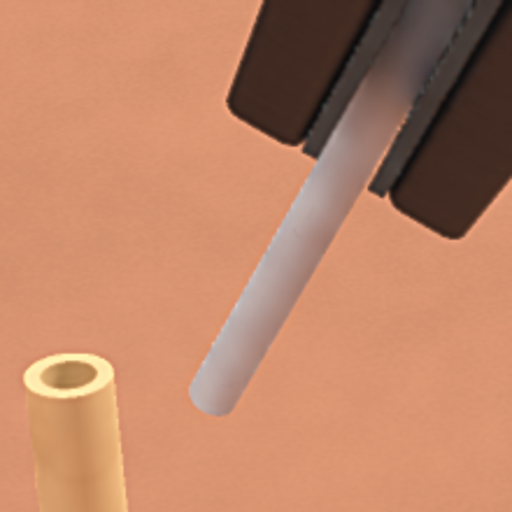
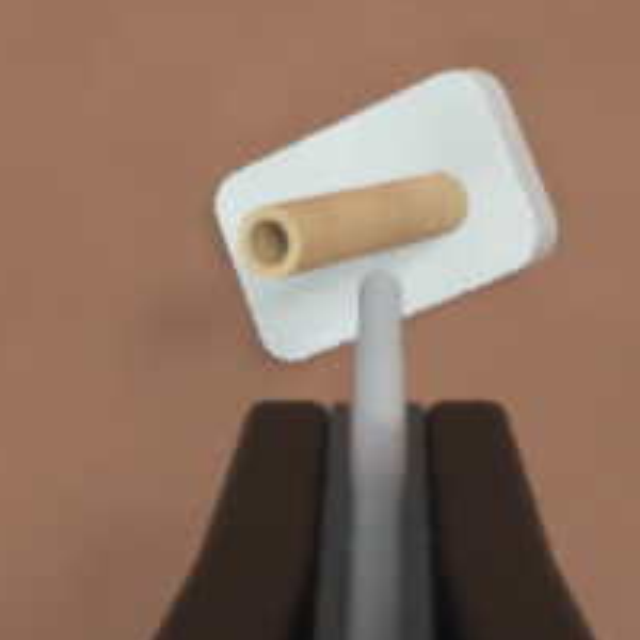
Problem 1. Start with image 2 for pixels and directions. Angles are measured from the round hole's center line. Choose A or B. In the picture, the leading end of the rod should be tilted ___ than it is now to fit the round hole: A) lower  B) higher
A
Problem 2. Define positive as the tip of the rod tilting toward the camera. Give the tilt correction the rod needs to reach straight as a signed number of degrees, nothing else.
24.5
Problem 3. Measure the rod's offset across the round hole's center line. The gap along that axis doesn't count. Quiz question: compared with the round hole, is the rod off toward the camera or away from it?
Toward it
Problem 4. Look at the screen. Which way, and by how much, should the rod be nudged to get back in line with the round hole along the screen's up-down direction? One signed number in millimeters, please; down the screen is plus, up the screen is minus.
-8 mm
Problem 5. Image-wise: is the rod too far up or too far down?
Too far down
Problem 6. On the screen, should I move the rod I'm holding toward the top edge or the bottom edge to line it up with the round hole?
top
